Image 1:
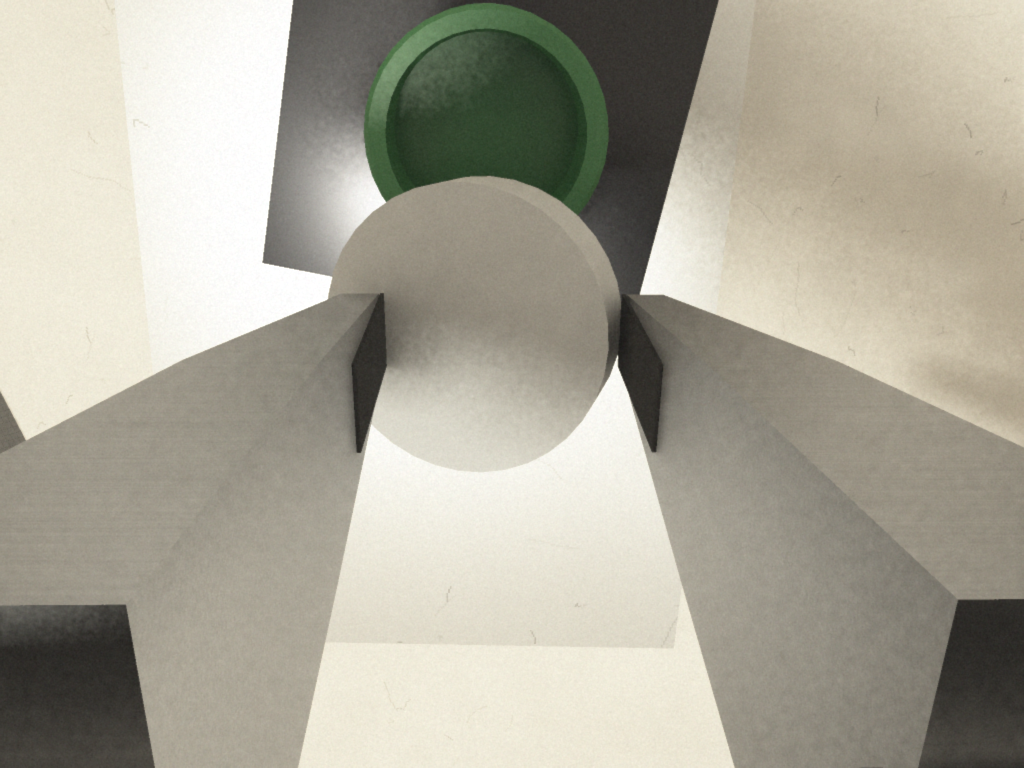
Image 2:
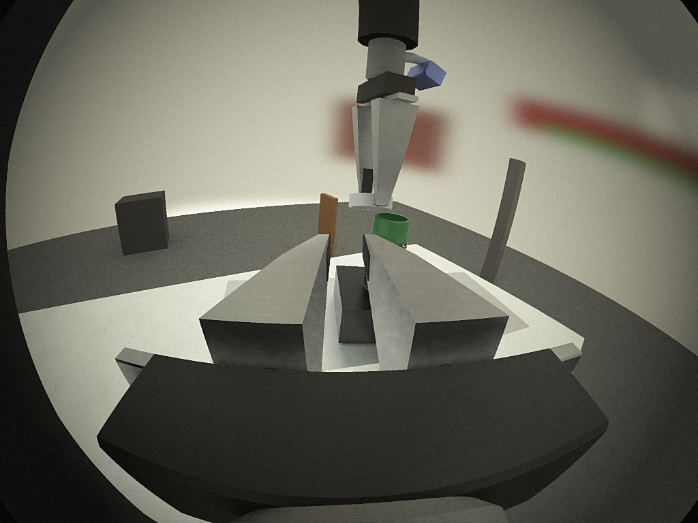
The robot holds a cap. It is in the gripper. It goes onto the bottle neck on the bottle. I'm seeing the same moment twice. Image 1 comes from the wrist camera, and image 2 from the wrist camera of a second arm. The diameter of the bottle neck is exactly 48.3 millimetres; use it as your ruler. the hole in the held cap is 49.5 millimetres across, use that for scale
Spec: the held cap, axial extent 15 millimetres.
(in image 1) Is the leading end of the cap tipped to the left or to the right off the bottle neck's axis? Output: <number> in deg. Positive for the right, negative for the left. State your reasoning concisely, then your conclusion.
Leading end at (486, 316)
10 mm back along its center line: (470, 327)
If it were straight, that would be at (486, 330)
The difference has a component of 16.2 px to the left
At about 5.33 px/mm, that's 16.2 / 5.33 = 3.0 mm
Its rear end leans asin(3.0 / 10) = 17° that way, so its leading end points to the right
=> 17

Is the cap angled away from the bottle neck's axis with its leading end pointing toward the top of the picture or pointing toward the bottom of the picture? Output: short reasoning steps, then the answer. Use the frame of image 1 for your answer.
Leading end at (486, 316)
10 mm back along its center line: (470, 327)
If it were straight, that would be at (486, 330)
The difference has a component of 2.5 px toward the top of the picture
At about 5.12 px/mm, that's 2.5 / 5.12 = 0.5 mm
Its rear end leans asin(0.5 / 10) = 3° that way, so its leading end points toward the bottom of the picture
=> down

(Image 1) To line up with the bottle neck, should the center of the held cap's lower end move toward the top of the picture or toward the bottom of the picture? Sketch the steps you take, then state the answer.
Leading end at (486, 316), bottle neck at (486, 137)
Gap along the axis ≈ 10.6 mm
Pushed straight on, it lands at (486, 302)
Its miss has a component of 165.1 px toward the bottom of the picture
Scale that way ≈ 4.94 px/mm
Offset = 165.1 / 4.94 = 33.4 mm
=> up
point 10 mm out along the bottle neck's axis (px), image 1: (486, 141)
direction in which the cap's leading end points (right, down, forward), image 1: [0.28, -0.29, 0.92]
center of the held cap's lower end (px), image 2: (370, 208)
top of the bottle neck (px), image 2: (392, 217)
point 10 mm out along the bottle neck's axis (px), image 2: (393, 209)
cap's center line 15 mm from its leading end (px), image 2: (370, 196)
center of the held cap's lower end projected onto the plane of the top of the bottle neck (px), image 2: (369, 216)

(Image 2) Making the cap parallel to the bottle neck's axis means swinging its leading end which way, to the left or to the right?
left

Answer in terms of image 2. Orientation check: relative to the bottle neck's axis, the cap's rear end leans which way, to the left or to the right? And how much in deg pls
left, 5 degrees

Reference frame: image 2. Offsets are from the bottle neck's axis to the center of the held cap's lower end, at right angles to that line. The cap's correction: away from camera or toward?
Away from the camera.

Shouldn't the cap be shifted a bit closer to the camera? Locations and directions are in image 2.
No
